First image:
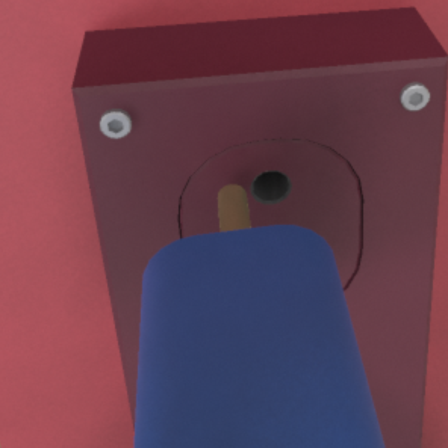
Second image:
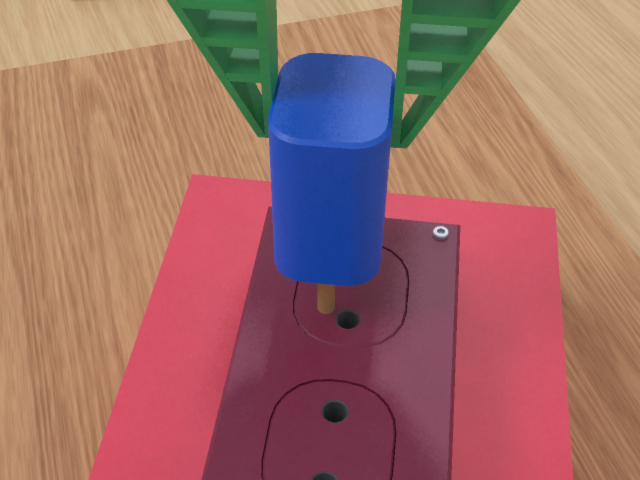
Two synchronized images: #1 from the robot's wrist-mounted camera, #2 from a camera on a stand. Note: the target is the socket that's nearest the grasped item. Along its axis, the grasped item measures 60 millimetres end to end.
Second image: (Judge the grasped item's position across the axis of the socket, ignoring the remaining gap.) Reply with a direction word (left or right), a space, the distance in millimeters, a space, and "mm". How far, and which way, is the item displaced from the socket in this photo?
left 5.9 mm

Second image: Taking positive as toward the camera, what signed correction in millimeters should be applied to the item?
+1.5 mm

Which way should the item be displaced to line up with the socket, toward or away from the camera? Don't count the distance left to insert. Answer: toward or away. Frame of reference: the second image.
toward

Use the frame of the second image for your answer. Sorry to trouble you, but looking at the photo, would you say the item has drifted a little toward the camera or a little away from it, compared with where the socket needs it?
away
